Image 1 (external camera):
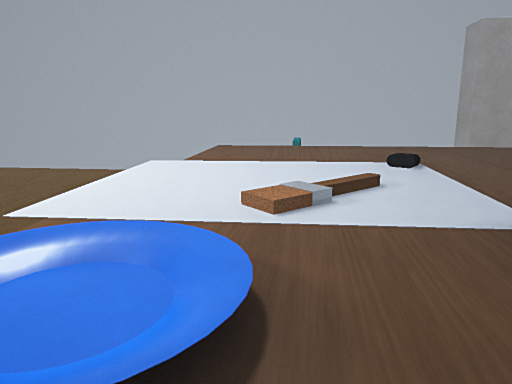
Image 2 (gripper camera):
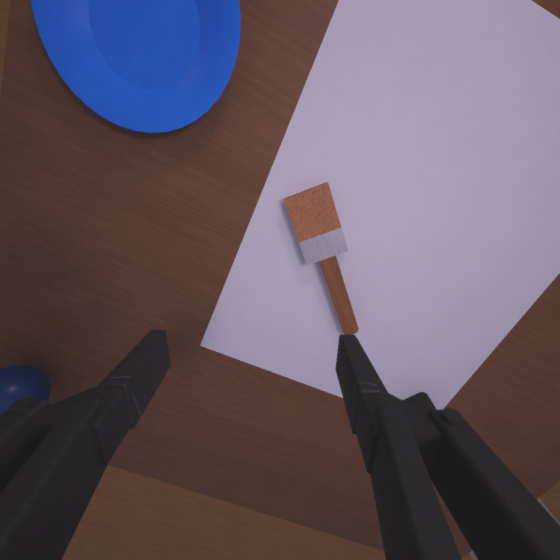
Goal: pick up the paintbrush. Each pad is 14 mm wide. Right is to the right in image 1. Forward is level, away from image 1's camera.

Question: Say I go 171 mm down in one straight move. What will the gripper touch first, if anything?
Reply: Nothing
